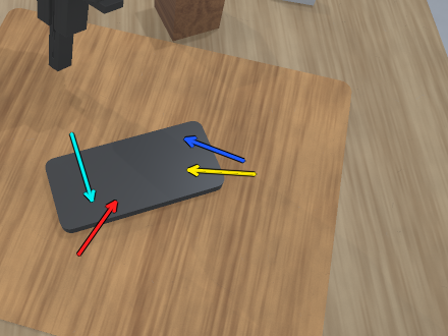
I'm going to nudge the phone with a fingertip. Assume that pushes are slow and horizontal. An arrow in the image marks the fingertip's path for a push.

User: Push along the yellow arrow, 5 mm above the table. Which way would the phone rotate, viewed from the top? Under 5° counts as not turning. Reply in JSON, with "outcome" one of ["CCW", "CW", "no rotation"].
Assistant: {"outcome": "no rotation"}
